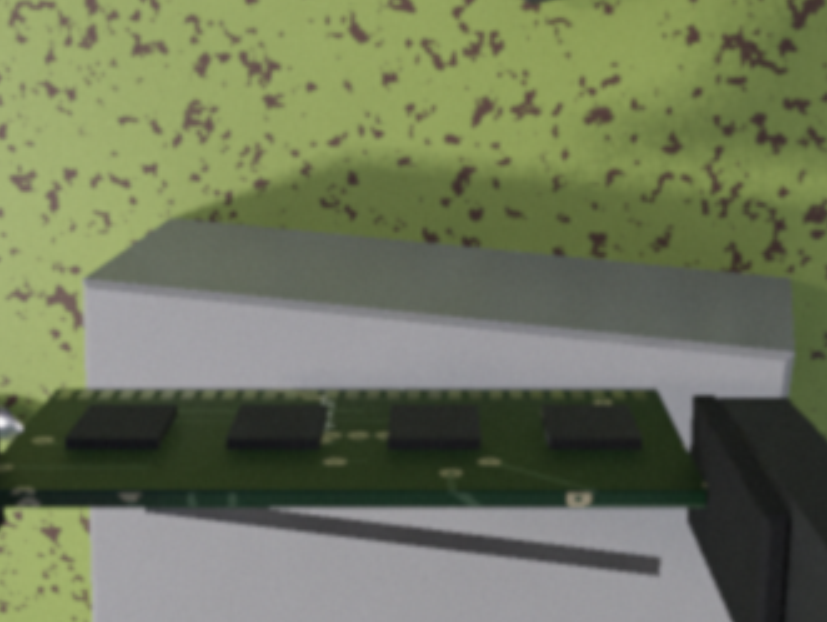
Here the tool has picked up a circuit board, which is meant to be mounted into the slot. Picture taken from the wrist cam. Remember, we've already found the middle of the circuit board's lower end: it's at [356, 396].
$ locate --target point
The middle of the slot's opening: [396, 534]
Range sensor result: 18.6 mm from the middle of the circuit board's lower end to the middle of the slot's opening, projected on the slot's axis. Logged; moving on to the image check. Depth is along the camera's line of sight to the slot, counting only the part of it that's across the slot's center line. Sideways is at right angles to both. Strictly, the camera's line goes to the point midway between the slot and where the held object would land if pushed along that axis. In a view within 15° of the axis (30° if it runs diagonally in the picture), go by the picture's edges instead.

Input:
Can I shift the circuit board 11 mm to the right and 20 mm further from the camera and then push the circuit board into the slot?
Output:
No. Tilt the circuit board's tail end 7° to the left and 9° further from the camera, pivoting on its leading end. Turn it 3° clockwise, as seen from its tail end. Then make that move, and slide it straight in.
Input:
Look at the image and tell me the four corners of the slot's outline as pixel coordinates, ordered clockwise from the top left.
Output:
[146, 493], [659, 556], [657, 576], [146, 512]
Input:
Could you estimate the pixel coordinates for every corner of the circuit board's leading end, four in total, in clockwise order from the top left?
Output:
[66, 388], [647, 388], [646, 404], [67, 404]
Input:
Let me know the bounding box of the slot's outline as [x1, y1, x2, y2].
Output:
[146, 493, 659, 576]
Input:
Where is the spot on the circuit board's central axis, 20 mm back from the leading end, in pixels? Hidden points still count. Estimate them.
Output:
[346, 454]
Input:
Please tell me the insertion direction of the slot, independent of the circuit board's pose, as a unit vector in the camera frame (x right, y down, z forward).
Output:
[0.18, -0.37, 0.91]
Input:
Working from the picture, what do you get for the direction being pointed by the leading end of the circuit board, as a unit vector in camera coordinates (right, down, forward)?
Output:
[0.00, -0.30, 0.95]
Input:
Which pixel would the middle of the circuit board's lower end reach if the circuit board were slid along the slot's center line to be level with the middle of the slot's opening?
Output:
[394, 341]
